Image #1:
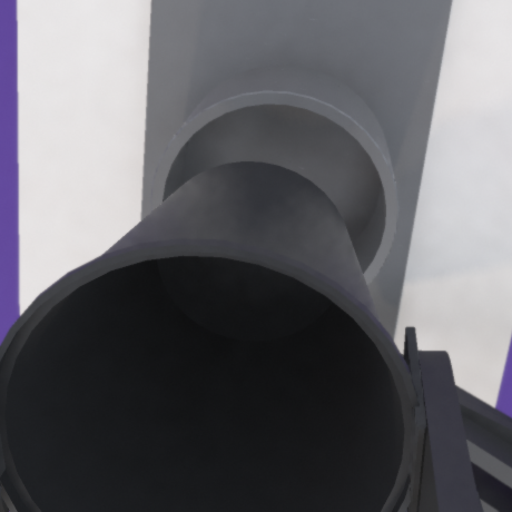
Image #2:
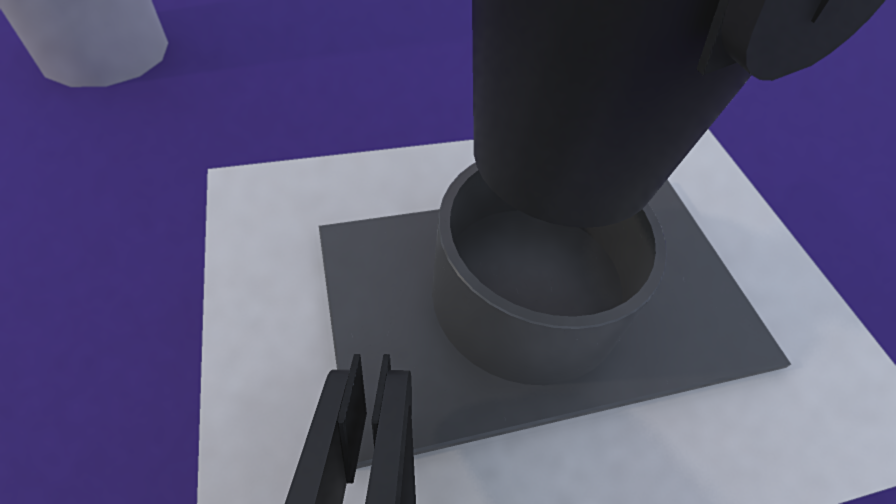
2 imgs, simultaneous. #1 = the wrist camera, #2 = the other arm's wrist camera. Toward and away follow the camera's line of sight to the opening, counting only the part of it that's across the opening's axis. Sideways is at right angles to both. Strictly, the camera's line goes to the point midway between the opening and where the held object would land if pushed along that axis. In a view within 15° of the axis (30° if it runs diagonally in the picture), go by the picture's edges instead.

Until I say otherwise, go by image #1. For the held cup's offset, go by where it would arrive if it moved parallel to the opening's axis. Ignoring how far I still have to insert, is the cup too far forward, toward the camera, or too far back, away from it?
It's too far back.
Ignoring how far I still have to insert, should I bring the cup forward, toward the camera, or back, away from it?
I should bring it forward.
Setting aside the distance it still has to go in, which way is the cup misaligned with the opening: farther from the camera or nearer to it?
Farther
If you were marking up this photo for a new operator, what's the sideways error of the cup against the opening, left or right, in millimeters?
Left, 2.8 mm
